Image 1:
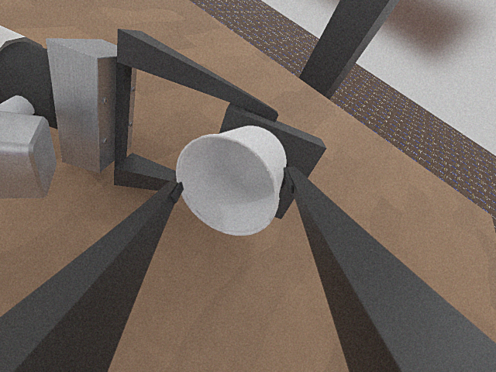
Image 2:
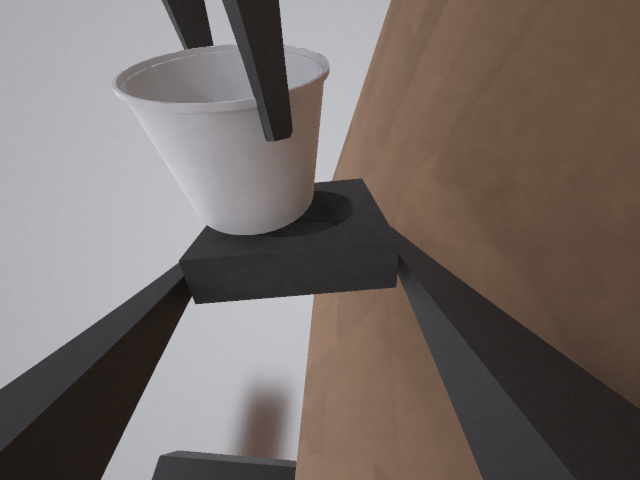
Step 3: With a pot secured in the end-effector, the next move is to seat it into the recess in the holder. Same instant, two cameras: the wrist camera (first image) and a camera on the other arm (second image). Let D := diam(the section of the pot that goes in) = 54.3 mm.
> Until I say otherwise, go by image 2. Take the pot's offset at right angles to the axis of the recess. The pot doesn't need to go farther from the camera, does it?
Yes, it does.
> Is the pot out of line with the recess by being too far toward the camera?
Yes
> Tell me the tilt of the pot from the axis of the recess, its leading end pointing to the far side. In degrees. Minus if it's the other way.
18
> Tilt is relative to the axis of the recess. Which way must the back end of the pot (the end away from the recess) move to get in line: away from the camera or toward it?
Away from the camera
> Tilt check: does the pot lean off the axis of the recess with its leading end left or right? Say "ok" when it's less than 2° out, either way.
ok
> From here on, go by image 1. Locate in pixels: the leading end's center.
(253, 159)
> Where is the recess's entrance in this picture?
(255, 172)
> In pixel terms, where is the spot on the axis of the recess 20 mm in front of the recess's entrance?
(254, 184)
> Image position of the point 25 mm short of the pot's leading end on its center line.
(241, 172)
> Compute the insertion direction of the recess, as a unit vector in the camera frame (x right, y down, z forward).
[0.07, -0.55, 0.83]
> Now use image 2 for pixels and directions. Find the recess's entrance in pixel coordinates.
(296, 209)
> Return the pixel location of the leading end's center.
(256, 194)
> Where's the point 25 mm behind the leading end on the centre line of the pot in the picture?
(244, 145)
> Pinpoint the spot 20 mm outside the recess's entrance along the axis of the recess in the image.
(291, 171)
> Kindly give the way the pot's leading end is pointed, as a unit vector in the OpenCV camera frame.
[0.02, 0.70, 0.72]
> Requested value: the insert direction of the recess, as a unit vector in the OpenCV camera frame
[0.08, 0.88, 0.47]
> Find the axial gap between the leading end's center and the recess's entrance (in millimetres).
13
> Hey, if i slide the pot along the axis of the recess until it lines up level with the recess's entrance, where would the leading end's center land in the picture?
(261, 219)
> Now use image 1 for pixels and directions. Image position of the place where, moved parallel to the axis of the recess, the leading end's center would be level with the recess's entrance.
(253, 153)
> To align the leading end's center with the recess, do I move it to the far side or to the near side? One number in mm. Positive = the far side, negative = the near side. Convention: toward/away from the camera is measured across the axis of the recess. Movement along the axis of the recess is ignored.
19
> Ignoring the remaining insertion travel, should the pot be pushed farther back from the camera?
Yes.
